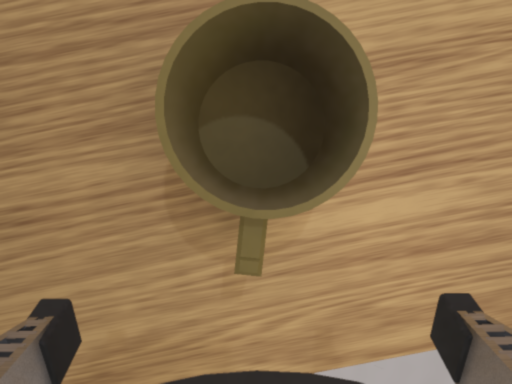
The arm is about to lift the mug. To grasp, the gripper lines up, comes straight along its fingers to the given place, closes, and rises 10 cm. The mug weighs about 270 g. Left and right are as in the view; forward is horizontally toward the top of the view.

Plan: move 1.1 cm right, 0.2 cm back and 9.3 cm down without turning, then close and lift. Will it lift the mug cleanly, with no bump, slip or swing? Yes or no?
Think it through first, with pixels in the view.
Open fingertips: (176, 250) and (375, 247)
Their height above the table: 5.3 cm
Way in: clear.
The fingers overlap it by 2.9 cm from their tips.
Width at the pads: 1.2 cm
Once gripped, the pads press on it head-on.
Weight: about 270 g
Center of mass: (261, 131)
The pads can hold that.
Answer: Yes
